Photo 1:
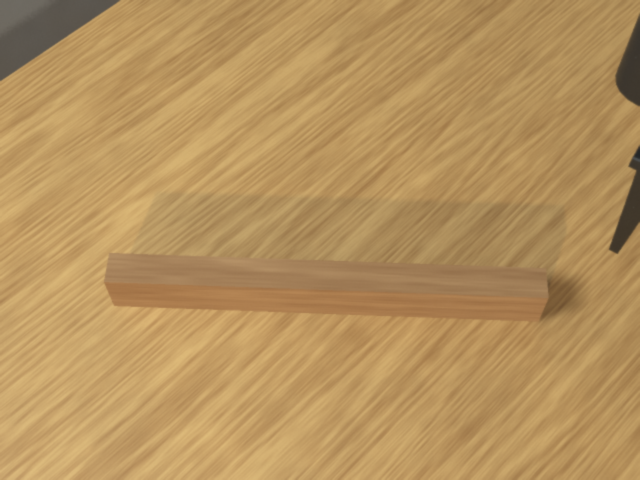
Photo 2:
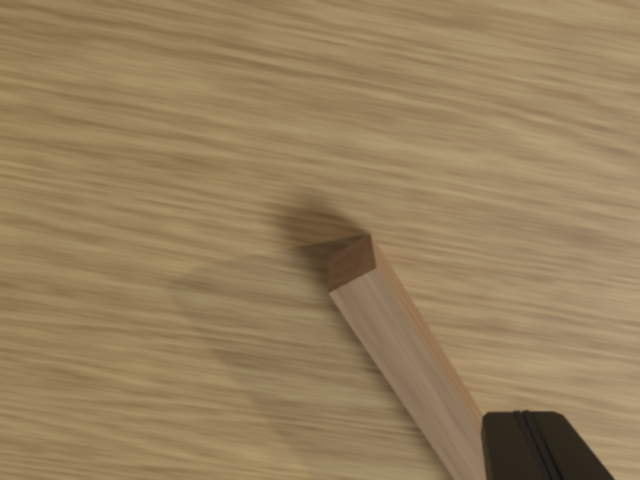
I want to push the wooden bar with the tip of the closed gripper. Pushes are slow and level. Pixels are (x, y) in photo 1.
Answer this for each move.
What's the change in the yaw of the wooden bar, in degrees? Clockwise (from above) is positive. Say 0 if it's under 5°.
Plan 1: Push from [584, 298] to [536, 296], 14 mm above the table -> 0
